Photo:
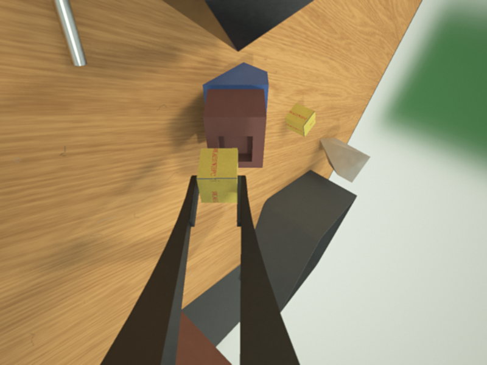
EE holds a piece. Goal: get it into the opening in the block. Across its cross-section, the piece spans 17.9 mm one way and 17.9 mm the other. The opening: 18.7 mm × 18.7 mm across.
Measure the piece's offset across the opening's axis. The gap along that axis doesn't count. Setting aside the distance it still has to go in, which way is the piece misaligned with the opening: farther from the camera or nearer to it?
Nearer
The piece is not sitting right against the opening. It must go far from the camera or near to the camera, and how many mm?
Far from the camera, by 1.3 mm.
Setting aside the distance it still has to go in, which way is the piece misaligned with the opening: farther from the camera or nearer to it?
Nearer
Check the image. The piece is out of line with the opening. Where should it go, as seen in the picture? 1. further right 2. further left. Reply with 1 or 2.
1
